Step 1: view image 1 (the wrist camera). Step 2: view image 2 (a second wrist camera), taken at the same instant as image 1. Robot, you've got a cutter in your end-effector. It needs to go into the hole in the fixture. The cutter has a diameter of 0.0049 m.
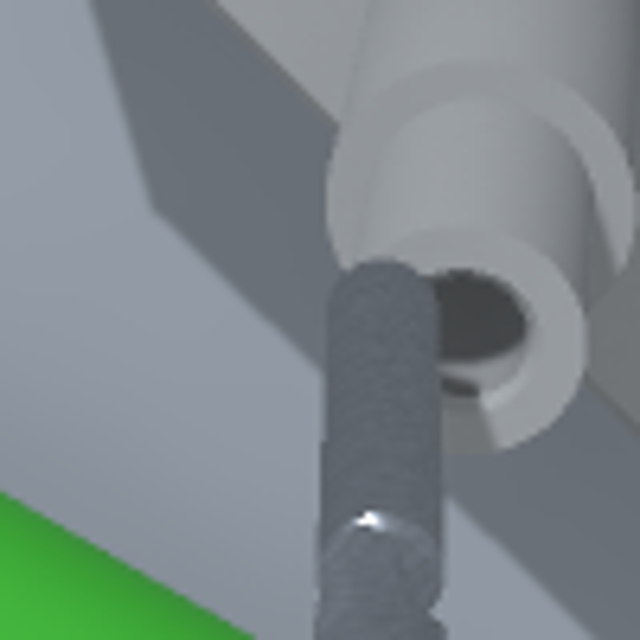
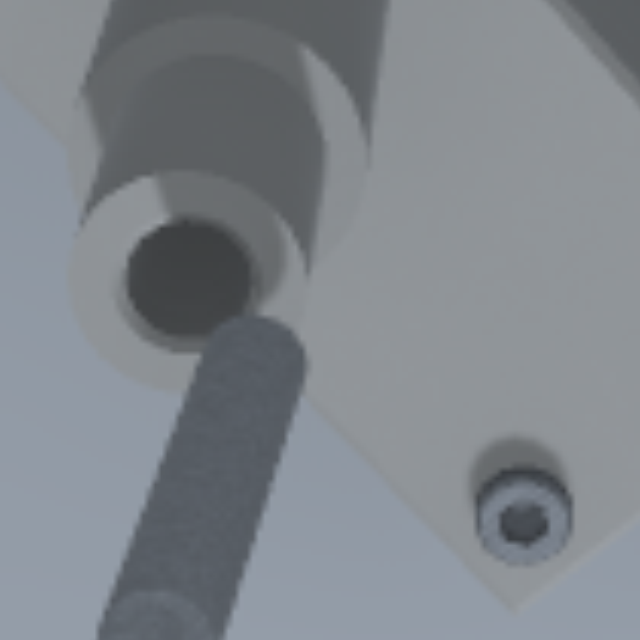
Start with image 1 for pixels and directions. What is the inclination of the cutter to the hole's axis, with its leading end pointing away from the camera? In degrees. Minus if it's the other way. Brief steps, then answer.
Leading end at (382, 307)
30 mm back along its center line: (381, 590)
If it were straight, that would be at (327, 606)
The difference has a component of 22.7 px nearer to the camera
At about 23.6 px/mm, that's 22.7 / 23.6 = 1.0 mm
Its tail end leans asin(1.0 / 30) = 2° that way, so its leading end points further from the camera
So: +2
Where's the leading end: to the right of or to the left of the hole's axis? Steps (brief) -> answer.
Leading end at (382, 307), hole at (463, 341)
Gap along the axis ≈ 2.4 mm
Pushed straight in, it lands at (386, 286)
Its miss has a component of 84.2 px to the left
Scale that way ≈ 22.25 px/mm
Offset = 84.2 / 22.25 = 3.8 mm
So: Left
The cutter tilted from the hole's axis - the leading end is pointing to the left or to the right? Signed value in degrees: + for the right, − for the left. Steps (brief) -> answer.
Leading end at (382, 307)
30 mm back along its center line: (381, 590)
If it were straight, that would be at (327, 606)
The difference has a component of 50.5 px to the right
At about 26.57 px/mm, that's 50.5 / 26.57 = 1.9 mm
Its tail end leans asin(1.9 / 30) = 4° that way, so its leading end points to the left
So: -4
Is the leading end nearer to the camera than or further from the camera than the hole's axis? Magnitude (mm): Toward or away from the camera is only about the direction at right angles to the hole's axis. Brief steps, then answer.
Image 1: leading end at (382, 307), hole at (463, 341)
Image 2: leading end at (256, 358), hole at (187, 284)
Let g be the gap along the axis, d the offset away from image 1's camera, and s the offset to the right in image 1
s ≈ -3.8 mm
In image 1 it looks -1.0 mm out along the axis: 0.39 g + 0.92 d + 0.02 s = -1.0
In image 2 it looks 2.6 mm out along the axis: 0.38 g - 0.92 d + 0.05 s = 2.6
Solving: g = 2.4 mm, d = -2.0 mm
So: Nearer, 2.0 mm
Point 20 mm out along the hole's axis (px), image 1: (437, 529)
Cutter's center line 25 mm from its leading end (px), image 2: (171, 604)
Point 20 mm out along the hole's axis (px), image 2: (146, 459)
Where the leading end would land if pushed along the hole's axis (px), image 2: (259, 339)
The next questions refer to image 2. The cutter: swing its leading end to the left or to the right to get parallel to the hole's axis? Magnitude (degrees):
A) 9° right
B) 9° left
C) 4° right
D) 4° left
D
